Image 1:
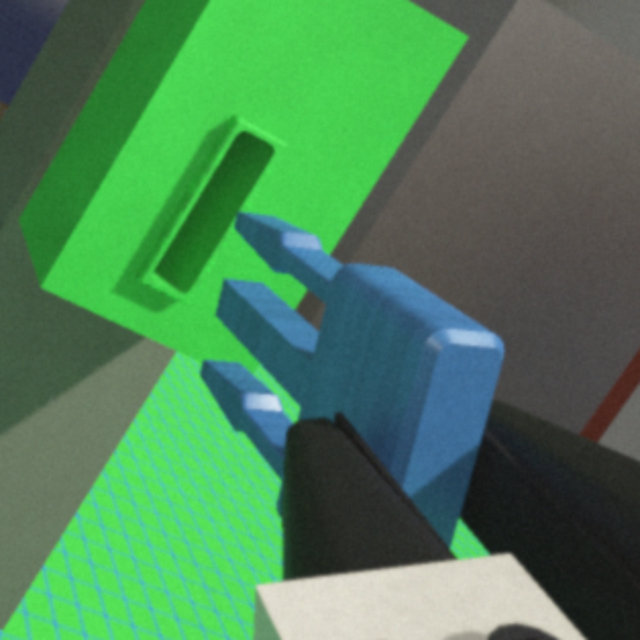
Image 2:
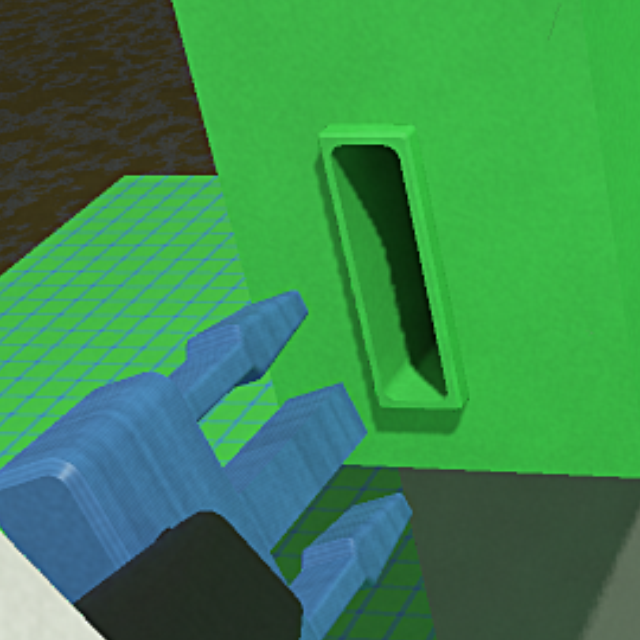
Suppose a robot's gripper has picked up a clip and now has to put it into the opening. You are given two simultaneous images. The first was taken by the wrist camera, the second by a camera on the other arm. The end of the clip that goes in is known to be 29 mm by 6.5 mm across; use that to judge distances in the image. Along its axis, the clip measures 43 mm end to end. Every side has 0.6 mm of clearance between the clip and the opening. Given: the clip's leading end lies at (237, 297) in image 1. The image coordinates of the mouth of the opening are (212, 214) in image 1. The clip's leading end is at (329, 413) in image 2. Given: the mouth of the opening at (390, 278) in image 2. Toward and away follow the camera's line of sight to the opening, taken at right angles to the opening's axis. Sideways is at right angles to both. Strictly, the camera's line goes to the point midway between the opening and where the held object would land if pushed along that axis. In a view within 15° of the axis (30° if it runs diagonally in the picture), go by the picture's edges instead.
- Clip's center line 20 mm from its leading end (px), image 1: (310, 368)
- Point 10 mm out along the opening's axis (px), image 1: (235, 239)
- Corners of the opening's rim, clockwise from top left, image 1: (240, 127), (278, 147), (186, 297), (148, 279)
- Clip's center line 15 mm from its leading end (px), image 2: (267, 484)
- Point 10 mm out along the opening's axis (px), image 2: (353, 322)
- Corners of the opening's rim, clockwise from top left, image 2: (327, 145), (397, 144), (449, 402), (385, 400)
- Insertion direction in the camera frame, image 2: [0.24, -0.53, 0.81]
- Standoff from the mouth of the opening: 19 mm
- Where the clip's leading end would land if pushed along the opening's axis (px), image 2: (401, 326)
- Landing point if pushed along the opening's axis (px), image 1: (195, 242)
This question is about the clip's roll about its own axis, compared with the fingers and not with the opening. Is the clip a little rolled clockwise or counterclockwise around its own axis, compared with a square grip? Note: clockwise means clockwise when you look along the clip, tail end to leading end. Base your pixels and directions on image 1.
Clockwise
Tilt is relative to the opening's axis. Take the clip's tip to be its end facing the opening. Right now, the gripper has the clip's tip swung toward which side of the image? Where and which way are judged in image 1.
Left
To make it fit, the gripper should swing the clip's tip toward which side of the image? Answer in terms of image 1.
Right
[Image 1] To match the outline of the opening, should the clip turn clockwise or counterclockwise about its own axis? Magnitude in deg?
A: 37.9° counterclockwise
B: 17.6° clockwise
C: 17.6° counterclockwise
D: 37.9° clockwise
B
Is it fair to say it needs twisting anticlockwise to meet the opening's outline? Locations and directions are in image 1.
No
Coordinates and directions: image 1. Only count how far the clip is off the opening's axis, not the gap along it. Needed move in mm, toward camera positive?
2 mm
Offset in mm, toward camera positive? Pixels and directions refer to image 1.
-2 mm
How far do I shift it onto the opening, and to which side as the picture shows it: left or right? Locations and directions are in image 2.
4 mm to the left
